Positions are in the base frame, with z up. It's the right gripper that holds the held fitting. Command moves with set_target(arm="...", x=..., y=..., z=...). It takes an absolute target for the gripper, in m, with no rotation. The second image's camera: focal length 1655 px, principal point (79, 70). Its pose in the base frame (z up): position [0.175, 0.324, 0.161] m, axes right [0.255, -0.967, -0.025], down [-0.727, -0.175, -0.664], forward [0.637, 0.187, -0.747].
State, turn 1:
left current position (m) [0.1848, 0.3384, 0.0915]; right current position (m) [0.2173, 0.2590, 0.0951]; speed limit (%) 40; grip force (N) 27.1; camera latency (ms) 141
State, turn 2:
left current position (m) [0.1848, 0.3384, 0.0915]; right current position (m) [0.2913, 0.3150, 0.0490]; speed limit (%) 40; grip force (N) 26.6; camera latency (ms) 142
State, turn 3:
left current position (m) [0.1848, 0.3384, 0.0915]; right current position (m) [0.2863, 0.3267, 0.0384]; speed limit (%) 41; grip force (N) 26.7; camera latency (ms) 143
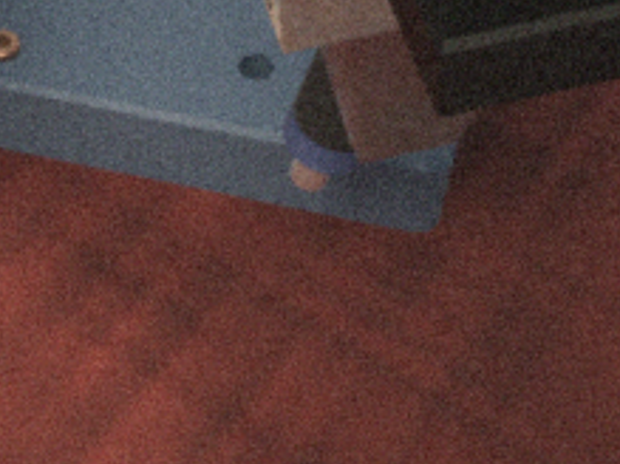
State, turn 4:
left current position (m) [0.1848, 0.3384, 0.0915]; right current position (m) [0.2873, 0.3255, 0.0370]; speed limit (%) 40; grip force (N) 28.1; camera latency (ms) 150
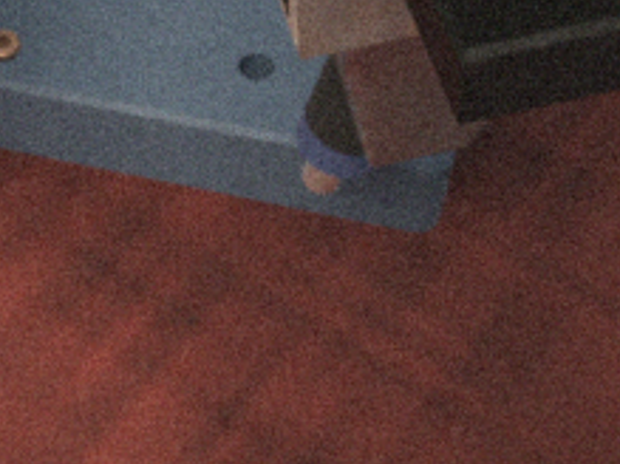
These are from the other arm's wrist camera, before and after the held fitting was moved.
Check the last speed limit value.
40%
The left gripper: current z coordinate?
0.0915
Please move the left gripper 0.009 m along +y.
set_target(arm="left", x=0.1848, y=0.3474, z=0.0915)
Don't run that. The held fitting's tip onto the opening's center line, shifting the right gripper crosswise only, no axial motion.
set_target(arm="right", x=0.3076, y=0.3359, z=0.0370)
